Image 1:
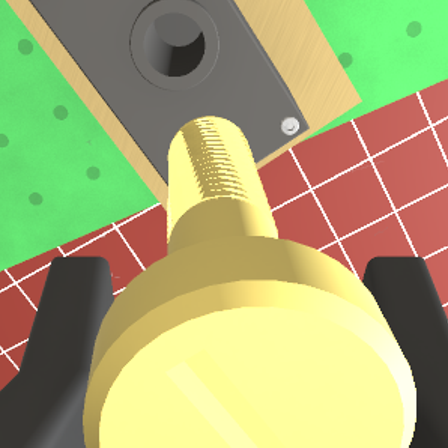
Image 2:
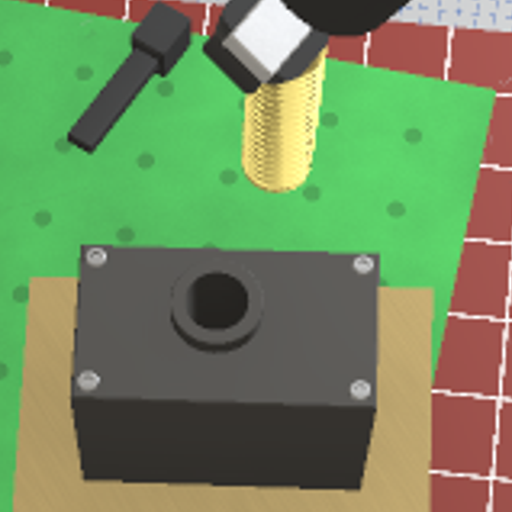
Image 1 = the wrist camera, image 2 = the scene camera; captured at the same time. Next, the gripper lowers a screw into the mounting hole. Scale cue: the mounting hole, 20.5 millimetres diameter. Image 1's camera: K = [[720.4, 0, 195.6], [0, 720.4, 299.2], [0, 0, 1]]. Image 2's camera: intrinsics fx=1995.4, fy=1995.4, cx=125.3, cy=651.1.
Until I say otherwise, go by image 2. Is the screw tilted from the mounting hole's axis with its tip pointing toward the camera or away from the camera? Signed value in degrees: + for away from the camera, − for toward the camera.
-1

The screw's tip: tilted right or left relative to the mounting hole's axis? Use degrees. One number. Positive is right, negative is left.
-1

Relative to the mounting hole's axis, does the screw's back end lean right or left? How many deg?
1 degree right
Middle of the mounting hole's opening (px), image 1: (174, 45)
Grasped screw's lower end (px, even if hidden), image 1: (209, 155)
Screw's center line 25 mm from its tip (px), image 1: (214, 190)
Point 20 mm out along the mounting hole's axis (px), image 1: (172, 55)
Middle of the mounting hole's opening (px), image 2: (216, 301)
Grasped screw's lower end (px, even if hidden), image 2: (276, 163)
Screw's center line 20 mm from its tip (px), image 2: (280, 123)
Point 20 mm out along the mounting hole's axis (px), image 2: (216, 271)
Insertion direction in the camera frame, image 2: [0.04, 0.29, 0.96]
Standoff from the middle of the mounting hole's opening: 82 mm
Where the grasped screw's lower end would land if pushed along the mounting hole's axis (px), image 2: (267, 299)
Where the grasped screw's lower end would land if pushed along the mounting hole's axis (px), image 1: (205, 84)

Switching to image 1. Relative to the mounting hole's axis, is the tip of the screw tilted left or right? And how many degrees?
2 degrees left

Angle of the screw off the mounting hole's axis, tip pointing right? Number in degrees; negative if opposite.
-2
